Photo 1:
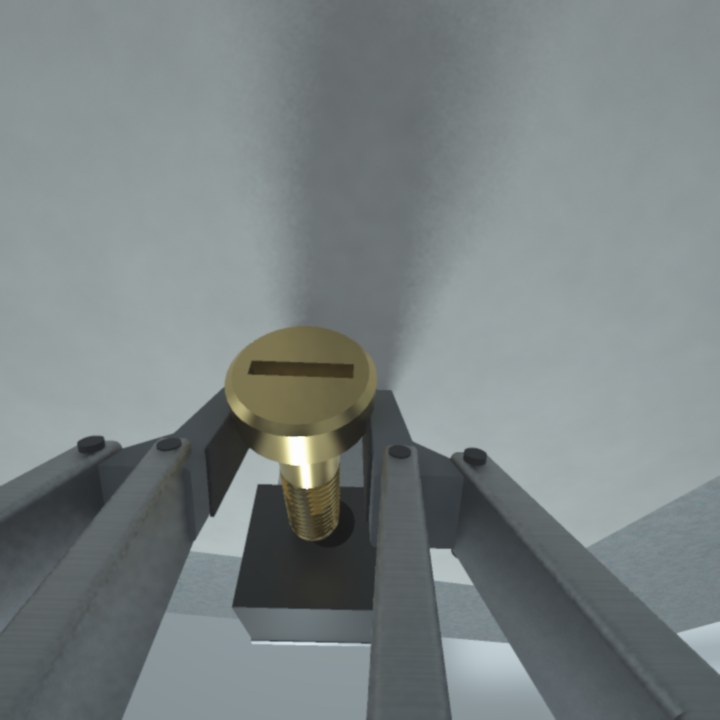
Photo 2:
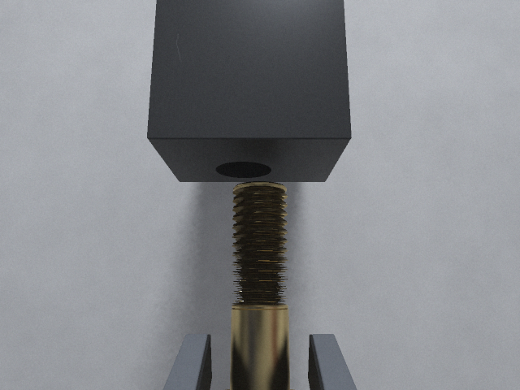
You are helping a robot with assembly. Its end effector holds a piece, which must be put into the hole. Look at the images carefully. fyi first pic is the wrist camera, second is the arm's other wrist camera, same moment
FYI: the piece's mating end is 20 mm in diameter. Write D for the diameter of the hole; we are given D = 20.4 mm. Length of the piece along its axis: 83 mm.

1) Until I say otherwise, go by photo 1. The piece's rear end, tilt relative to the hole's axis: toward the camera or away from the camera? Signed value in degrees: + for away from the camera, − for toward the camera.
0
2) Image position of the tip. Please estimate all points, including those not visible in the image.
(314, 516)
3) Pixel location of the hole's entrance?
(329, 521)
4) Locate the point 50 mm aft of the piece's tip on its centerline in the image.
(308, 444)
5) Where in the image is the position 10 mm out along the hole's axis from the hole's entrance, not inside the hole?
(329, 510)
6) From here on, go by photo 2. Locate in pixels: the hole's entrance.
(243, 170)
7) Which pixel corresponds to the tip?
(260, 187)
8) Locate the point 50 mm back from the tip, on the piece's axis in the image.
(260, 334)
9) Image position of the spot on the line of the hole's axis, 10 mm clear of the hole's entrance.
(243, 196)
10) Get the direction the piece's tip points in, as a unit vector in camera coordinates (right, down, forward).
[0.00, -0.97, 0.23]
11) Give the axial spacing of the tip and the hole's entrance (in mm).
6.9 mm
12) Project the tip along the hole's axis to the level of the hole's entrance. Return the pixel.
(260, 169)
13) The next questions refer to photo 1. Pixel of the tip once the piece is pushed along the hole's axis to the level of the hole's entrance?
(315, 524)
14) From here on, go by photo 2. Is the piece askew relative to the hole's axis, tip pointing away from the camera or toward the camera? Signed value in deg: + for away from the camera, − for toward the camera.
0
